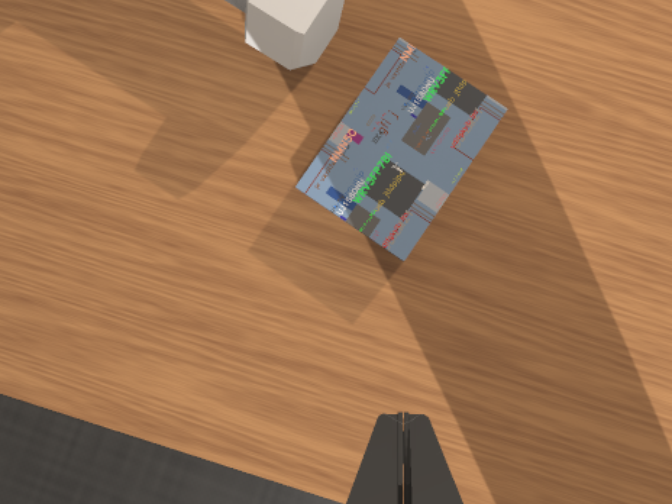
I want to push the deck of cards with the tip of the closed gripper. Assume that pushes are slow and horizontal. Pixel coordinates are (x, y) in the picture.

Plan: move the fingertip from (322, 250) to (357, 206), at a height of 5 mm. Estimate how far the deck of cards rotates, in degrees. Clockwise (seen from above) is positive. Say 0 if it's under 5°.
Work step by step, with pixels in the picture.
In the picture, it goes mostly up.
The center of mass is at (401, 151).
The push's line passes through the center of mass.
Pushing up, through the center of mass, slides it with almost no turn.
Answer: 0
